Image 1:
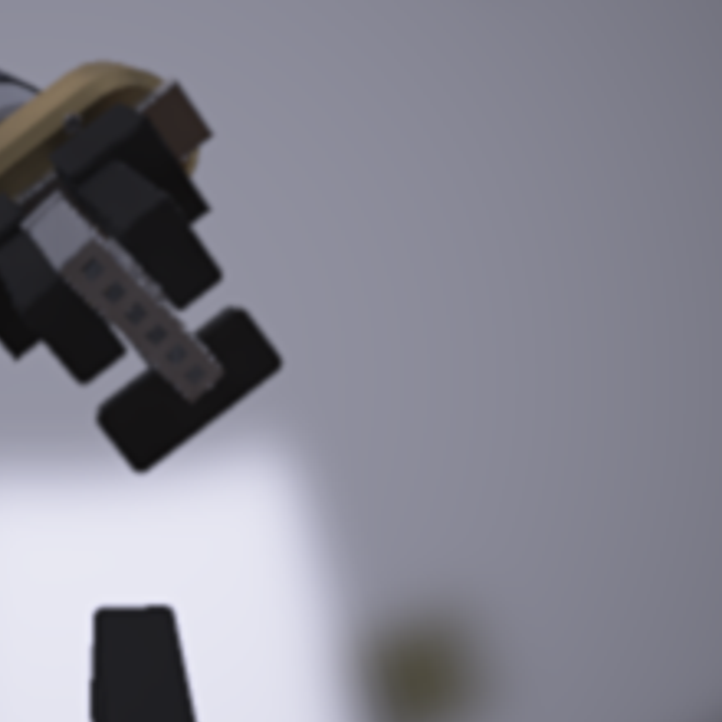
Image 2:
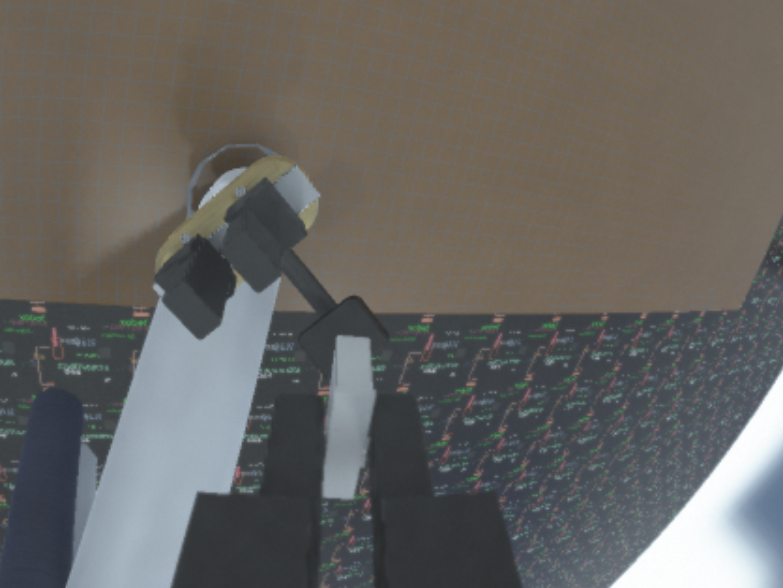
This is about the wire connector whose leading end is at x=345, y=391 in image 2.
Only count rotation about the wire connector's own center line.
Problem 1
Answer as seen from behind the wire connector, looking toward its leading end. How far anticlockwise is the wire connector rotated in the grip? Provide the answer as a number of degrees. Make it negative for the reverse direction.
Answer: -6
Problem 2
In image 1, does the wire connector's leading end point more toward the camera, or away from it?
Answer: Toward
